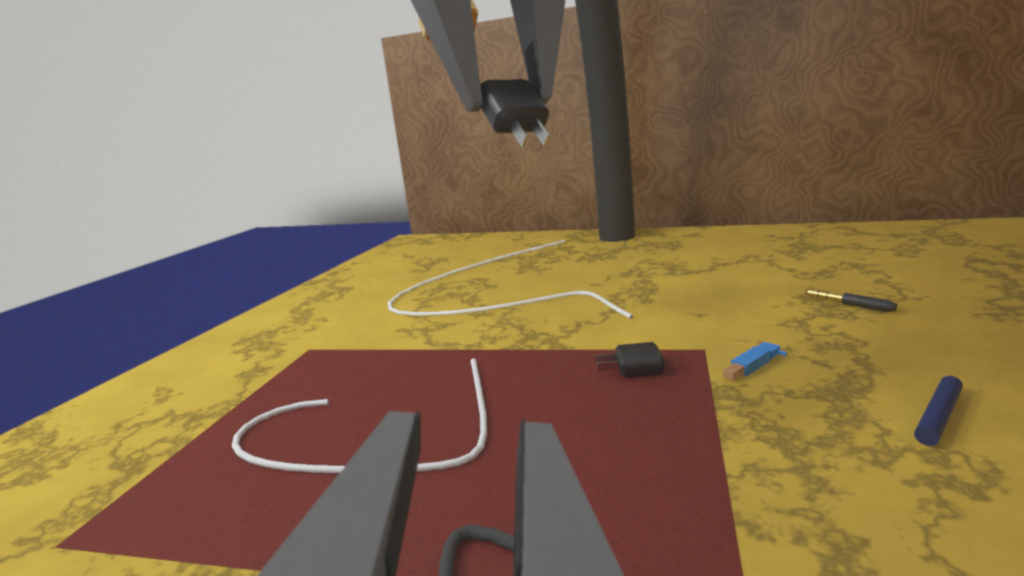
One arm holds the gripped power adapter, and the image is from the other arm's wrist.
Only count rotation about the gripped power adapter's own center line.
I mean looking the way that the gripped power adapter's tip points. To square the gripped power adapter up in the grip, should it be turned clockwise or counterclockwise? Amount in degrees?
Clockwise, 6 deg
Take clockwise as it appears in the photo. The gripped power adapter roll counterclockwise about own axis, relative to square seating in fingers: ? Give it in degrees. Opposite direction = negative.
-6
